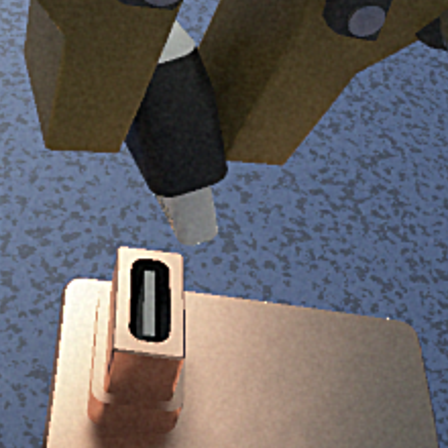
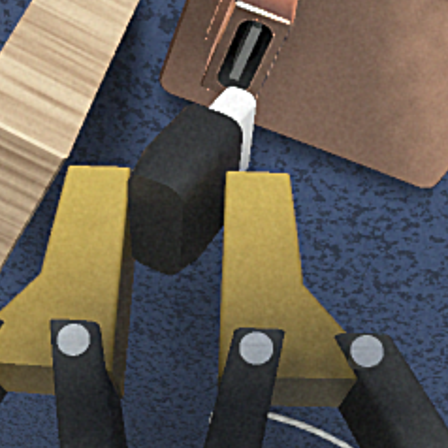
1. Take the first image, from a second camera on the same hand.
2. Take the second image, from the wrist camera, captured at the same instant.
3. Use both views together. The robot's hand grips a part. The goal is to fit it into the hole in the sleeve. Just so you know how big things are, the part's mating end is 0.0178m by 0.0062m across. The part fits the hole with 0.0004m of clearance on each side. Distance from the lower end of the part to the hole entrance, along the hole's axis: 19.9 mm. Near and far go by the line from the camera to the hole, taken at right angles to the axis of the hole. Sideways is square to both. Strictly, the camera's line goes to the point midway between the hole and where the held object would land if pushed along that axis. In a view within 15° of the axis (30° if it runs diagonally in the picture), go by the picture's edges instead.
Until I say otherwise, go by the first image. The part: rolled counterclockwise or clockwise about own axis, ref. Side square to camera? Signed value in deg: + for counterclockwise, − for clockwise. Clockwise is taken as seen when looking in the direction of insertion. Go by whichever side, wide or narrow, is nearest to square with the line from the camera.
11
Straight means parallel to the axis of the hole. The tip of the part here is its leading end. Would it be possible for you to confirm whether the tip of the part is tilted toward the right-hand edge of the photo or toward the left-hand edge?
It is tilted toward the right-hand edge.
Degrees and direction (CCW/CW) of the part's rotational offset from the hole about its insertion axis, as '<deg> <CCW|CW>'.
16 CCW
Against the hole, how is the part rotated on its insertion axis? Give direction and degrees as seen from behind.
Anticlockwise 16°
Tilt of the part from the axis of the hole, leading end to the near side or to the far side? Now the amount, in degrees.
0°
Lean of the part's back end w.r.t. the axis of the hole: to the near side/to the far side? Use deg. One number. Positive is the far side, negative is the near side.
0
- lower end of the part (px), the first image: (183,208)
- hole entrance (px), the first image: (150,298)
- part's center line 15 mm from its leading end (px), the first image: (165,122)
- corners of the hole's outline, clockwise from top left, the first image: (131,256), (170,261), (170,344), (127,339)
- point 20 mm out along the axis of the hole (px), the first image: (169,206)
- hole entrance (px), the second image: (244,56)
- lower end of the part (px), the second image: (236,130)
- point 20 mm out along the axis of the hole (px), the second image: (225,126)
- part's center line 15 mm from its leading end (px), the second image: (197,176)
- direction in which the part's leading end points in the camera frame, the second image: [0.44, -0.59, 0.68]
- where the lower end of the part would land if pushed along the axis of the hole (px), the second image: (254,60)
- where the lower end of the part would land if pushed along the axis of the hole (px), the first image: (163,300)
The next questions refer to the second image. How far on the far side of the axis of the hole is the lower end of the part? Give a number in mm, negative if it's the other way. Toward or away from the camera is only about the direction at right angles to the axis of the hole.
0.3
